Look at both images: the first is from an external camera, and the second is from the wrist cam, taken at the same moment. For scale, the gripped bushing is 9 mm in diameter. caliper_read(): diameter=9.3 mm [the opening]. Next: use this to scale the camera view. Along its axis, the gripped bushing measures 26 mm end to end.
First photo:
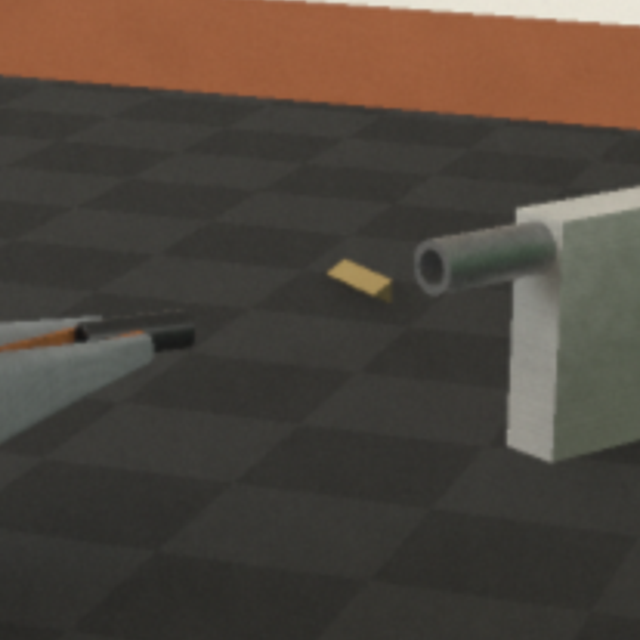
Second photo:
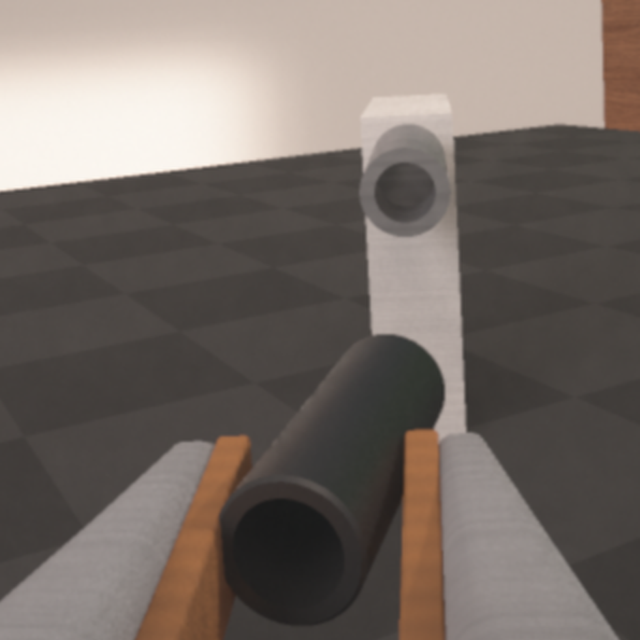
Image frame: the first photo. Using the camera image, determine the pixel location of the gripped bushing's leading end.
(186, 328)
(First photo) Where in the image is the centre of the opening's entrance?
(431, 267)
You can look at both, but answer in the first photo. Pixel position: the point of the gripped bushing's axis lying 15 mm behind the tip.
(126, 336)
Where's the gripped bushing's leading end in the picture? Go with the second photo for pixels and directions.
(389, 388)
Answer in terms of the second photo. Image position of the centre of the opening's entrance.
(405, 192)
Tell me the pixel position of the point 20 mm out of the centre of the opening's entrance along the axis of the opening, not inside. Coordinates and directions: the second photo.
(402, 217)
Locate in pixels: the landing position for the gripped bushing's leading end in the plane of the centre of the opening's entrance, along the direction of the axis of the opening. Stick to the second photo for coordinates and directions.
(405, 214)
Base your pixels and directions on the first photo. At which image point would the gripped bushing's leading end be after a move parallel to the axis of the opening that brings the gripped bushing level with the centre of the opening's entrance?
(431, 280)
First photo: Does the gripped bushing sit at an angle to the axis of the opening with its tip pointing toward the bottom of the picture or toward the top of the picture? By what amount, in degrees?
3° down
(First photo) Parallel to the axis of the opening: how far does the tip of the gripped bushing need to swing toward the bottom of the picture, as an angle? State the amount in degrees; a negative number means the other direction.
-3
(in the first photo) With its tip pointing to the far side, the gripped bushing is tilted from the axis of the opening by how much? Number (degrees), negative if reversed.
-10
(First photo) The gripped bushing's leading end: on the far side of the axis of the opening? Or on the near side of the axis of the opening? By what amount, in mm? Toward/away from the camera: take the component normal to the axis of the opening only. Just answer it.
1.2 mm to the far side
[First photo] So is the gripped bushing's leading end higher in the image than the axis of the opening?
no
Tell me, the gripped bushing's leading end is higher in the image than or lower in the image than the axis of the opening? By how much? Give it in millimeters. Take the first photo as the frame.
3.2 mm lower
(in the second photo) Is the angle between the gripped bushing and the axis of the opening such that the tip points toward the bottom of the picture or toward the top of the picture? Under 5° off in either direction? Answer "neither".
neither
